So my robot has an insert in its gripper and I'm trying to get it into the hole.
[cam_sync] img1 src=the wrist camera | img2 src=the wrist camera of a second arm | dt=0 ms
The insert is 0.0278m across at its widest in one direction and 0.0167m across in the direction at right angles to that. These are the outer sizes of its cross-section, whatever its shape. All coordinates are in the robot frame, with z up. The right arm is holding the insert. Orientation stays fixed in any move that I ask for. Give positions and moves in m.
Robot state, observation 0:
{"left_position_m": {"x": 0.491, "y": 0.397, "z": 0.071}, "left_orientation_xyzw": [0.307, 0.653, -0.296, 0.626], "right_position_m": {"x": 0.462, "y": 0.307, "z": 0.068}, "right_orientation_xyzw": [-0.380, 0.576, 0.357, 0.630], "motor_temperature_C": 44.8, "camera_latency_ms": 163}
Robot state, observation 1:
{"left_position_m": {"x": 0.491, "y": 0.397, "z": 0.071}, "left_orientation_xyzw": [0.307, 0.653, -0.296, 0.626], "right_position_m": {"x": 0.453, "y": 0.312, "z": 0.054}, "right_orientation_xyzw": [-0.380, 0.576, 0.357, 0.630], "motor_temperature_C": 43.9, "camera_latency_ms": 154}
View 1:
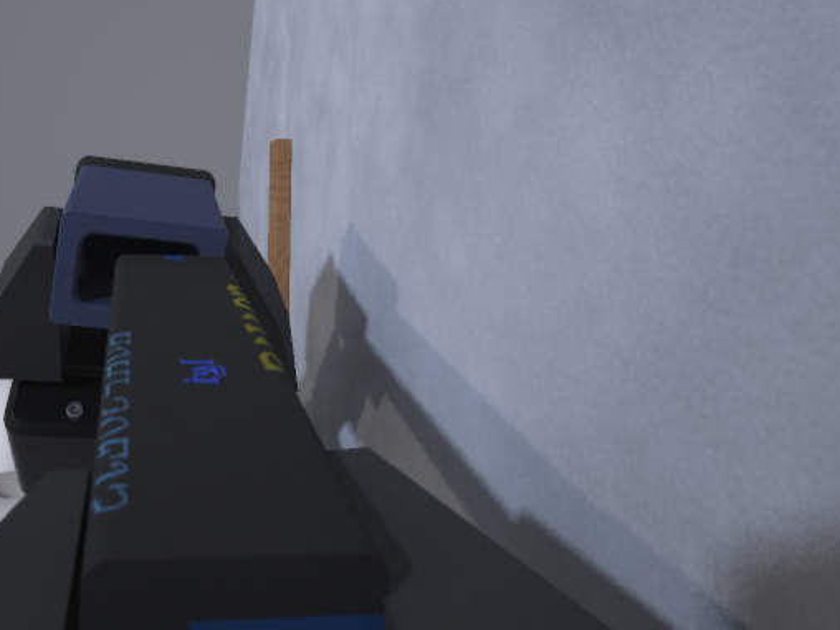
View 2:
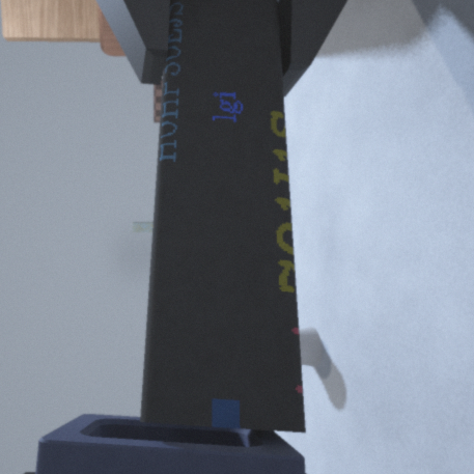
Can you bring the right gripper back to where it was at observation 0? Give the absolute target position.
{"x": 0.462, "y": 0.307, "z": 0.068}
